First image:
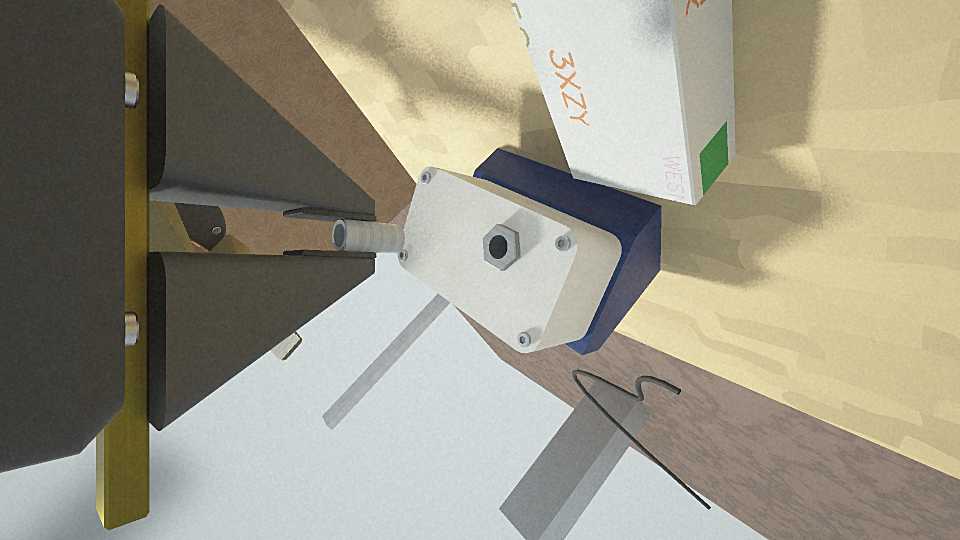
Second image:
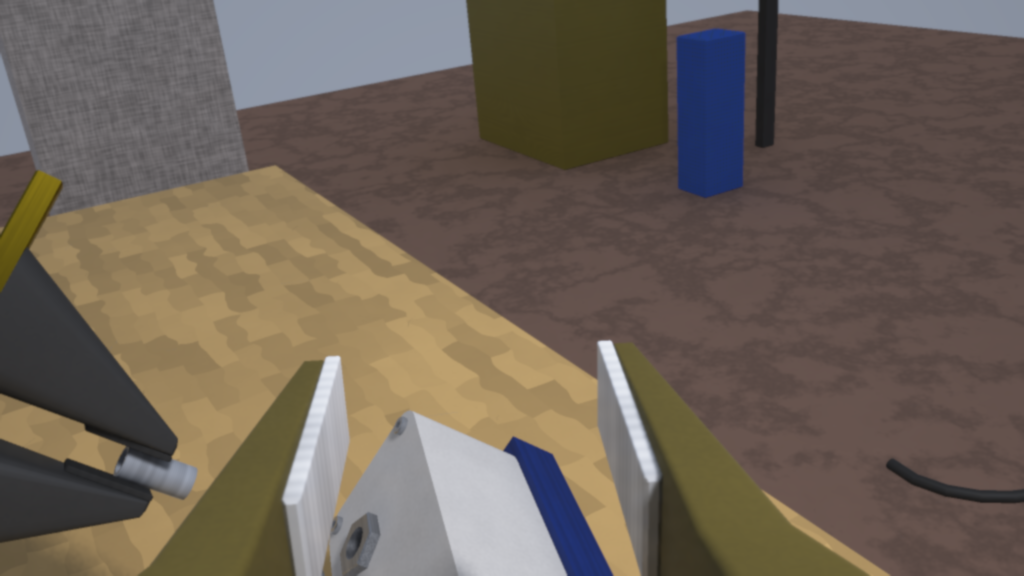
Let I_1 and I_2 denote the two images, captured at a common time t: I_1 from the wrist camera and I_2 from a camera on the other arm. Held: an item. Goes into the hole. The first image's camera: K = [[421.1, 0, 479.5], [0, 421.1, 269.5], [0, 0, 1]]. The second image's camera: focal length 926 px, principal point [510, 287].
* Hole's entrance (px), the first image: [498, 247]
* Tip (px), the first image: [396, 239]
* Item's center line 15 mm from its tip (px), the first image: [345, 235]
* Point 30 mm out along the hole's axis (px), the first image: [436, 242]
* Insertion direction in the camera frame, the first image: [0.66, 0.00, 0.75]
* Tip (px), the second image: [189, 483]
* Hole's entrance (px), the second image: [354, 543]
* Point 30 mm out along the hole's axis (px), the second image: [247, 503]
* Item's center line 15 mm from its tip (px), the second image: [128, 462]
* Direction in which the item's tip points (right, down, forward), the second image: [0.78, 0.42, 0.46]
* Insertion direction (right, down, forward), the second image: [0.81, 0.43, 0.39]
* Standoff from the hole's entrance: 44.9 mm
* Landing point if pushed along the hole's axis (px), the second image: [353, 543]
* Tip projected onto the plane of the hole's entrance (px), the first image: [498, 246]
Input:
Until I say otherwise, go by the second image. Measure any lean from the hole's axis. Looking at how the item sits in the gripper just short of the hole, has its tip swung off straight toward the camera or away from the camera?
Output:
Its tip has swung 4° away from the camera.
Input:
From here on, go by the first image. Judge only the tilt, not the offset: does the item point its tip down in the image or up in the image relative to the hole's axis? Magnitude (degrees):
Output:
0°
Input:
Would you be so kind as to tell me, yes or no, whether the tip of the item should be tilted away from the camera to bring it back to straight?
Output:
Yes
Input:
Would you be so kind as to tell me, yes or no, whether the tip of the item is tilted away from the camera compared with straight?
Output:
No
